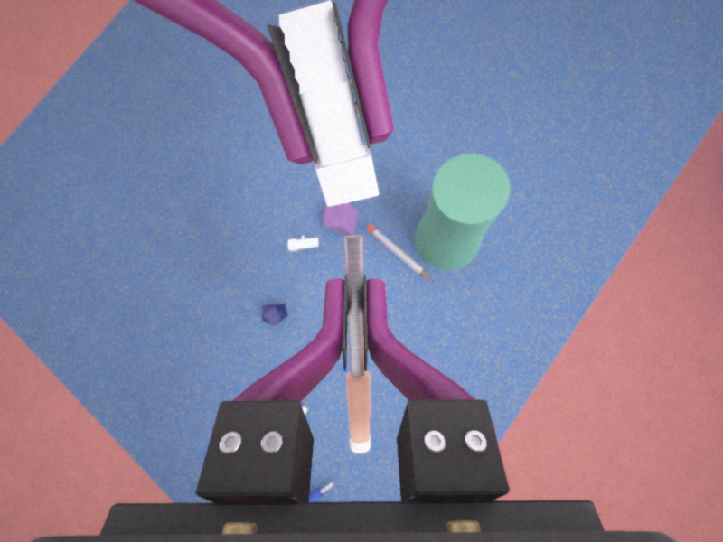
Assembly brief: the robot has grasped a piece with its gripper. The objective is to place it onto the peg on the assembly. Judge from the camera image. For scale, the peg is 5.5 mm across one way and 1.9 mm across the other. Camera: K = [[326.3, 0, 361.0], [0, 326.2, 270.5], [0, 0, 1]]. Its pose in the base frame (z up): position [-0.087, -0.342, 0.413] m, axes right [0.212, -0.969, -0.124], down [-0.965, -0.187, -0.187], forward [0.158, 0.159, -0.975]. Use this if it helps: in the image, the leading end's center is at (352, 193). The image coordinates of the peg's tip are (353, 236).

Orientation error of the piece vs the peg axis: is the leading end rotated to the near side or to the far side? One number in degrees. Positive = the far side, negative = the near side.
2
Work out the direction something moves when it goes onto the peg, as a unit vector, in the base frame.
[-0.70, -0.08, -0.71]
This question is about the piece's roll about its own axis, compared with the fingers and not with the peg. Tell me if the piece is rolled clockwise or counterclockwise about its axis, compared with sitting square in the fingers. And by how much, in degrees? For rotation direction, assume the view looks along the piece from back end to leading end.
0°
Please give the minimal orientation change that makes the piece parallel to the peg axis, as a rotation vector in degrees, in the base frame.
[7, 5, -8]
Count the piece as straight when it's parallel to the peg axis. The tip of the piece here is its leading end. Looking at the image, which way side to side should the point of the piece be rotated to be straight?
Left
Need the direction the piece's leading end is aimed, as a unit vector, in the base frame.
[-0.60, -0.26, -0.75]
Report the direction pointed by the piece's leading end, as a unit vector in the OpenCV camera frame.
[0.22, 0.77, 0.60]
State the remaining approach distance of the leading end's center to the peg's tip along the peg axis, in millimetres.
12.7 mm
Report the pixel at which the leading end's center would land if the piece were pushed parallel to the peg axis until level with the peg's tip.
(353, 236)
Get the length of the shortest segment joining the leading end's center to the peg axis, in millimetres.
0.1 mm
